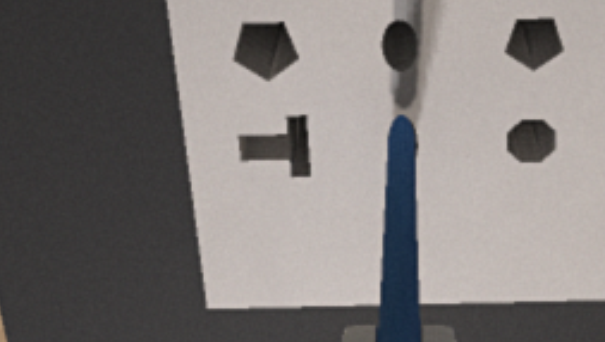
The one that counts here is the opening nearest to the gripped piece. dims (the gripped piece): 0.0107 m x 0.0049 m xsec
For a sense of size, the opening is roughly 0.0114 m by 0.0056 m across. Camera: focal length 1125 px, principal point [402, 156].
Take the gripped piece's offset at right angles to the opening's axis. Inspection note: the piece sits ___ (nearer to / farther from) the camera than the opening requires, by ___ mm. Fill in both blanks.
Nearer to, 2 mm

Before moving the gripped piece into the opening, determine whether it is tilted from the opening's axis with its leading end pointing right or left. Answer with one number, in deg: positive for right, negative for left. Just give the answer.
0

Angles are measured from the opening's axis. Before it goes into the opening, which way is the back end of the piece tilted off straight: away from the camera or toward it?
The back end is tilted 10° toward the camera.

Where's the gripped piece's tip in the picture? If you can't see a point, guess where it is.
[401, 142]

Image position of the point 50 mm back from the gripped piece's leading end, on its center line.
[400, 247]

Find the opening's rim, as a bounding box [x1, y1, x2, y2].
[387, 116, 417, 171]

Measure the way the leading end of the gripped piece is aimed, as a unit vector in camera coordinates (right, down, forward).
[0.00, -0.30, 0.95]

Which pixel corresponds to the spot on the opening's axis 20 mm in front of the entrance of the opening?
[402, 199]

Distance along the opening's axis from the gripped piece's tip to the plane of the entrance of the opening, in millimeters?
3 mm

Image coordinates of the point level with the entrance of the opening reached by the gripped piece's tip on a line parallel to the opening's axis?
[401, 133]
